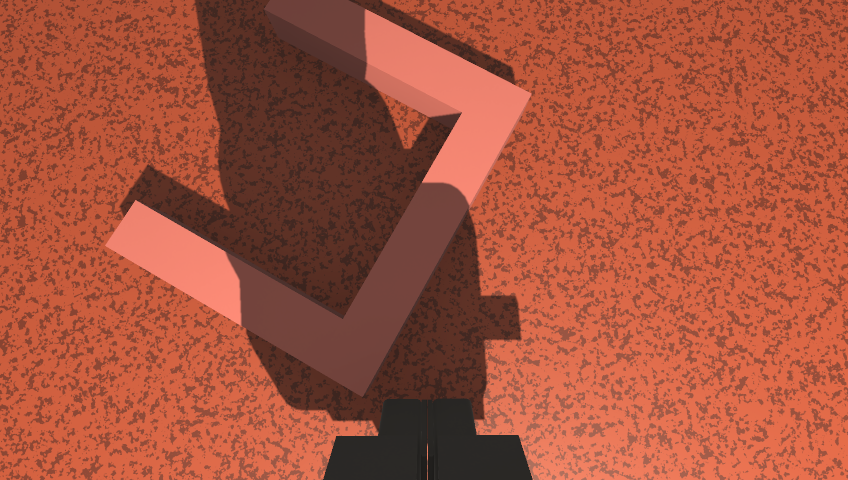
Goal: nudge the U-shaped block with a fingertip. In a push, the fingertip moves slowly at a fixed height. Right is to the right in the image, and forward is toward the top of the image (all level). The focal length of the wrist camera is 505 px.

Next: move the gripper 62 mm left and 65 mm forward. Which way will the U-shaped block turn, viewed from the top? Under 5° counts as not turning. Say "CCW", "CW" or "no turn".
CW
